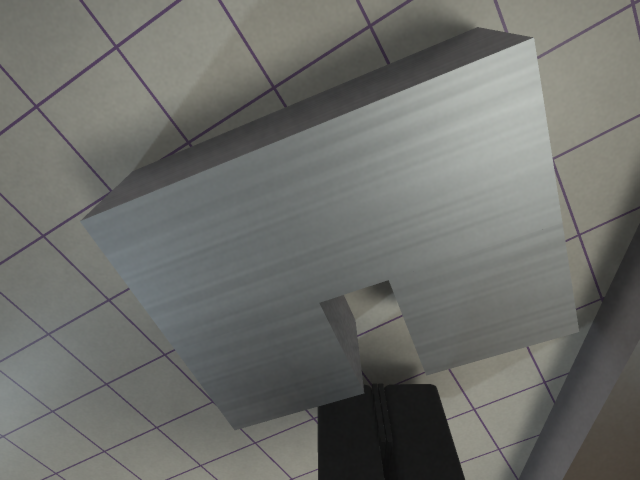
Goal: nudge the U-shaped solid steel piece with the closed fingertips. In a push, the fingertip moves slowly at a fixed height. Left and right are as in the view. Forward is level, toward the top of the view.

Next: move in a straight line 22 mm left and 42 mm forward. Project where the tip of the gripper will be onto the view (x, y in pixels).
(283, 277)

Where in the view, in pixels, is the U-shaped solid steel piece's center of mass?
(342, 242)

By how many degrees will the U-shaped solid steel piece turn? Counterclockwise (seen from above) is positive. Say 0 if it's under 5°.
-29

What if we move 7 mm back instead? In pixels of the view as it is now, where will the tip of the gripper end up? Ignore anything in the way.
(373, 429)

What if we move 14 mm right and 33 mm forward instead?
(446, 309)
